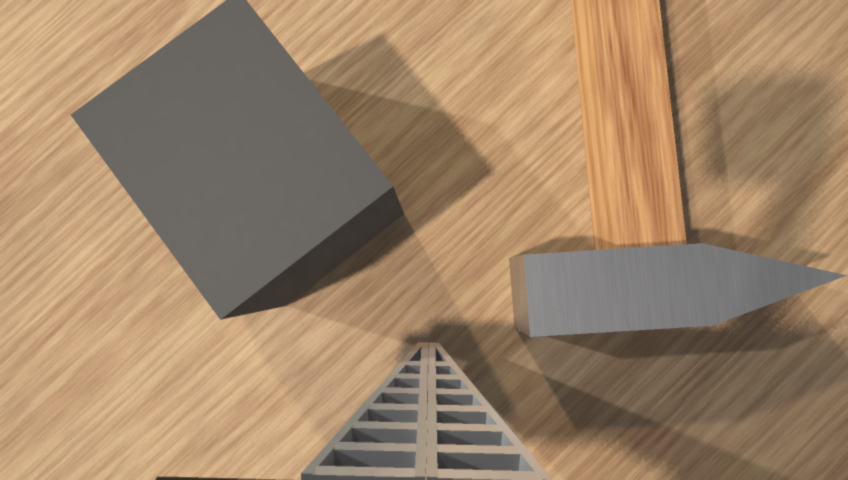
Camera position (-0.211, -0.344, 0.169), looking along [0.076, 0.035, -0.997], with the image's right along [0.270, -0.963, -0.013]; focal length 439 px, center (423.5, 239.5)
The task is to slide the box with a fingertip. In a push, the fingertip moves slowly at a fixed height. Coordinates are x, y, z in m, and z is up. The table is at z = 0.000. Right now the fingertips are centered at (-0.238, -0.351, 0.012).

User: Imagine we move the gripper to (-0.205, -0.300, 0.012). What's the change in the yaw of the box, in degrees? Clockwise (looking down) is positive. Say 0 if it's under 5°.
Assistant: 0

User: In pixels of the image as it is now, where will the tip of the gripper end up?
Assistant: (316, 224)
